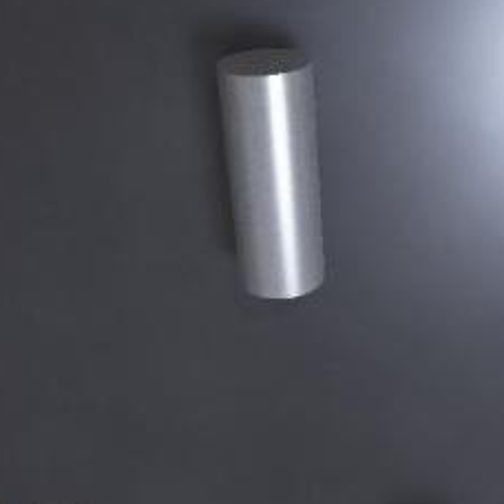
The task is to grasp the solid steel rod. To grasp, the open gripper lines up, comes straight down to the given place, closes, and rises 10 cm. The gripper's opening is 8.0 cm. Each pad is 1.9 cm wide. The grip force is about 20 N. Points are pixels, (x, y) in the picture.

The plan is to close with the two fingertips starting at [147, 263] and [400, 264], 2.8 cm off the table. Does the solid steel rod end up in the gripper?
No
